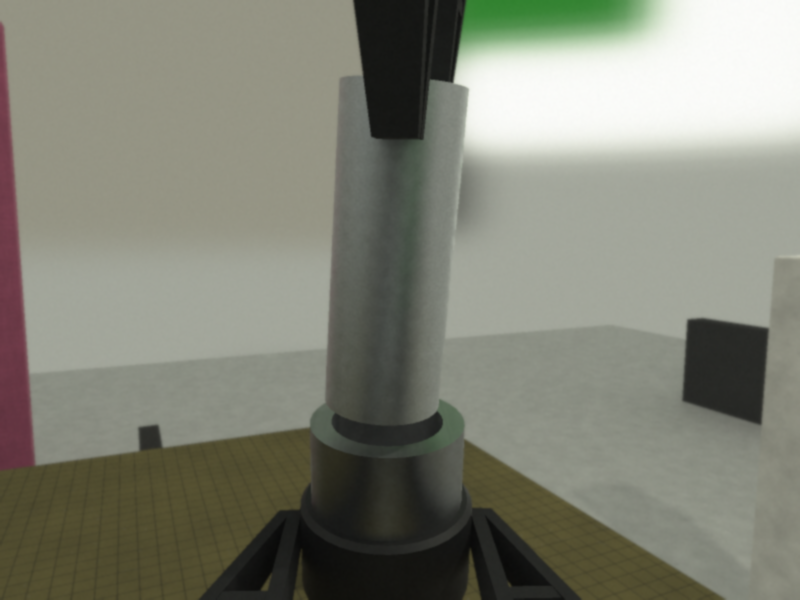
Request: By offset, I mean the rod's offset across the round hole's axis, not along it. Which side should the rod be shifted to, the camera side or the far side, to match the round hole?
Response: The far side, 2.8 mm.
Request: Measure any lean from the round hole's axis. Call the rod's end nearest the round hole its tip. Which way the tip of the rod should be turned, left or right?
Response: It should be turned to the right.
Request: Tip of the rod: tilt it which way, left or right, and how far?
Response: 3° to the right
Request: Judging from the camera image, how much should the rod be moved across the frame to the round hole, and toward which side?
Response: 0.7 mm toward the right
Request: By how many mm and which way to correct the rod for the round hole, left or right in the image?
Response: 0.7 mm right
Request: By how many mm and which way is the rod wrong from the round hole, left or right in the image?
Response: 0.7 mm left
